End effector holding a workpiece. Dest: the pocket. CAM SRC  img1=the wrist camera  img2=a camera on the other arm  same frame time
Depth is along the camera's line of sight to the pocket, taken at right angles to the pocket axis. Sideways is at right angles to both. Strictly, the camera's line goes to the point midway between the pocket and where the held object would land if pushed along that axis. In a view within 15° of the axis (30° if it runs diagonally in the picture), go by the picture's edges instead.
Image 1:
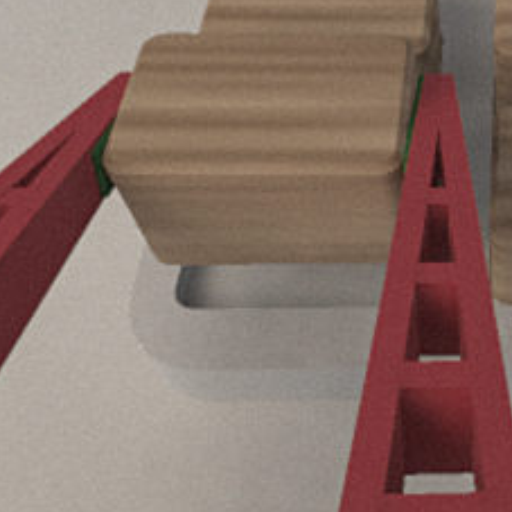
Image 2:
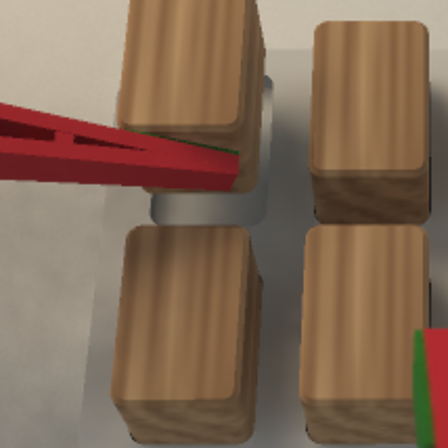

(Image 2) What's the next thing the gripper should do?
It's lined up and straight, so guide it straight in.
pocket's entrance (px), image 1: (309, 237)
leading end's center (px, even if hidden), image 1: (297, 197)
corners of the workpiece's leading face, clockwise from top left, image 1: (193, 139), (419, 140), (409, 260), (160, 262)
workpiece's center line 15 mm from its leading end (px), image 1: (276, 128)
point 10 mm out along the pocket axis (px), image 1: (297, 198)
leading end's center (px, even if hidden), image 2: (205, 117)
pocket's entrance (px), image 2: (213, 147)
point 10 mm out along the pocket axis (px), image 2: (205, 117)
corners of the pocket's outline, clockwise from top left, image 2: (163, 73), (274, 73), (265, 226), (148, 226)
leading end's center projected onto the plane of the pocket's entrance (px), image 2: (213, 147)
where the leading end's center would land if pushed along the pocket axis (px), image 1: (309, 237)
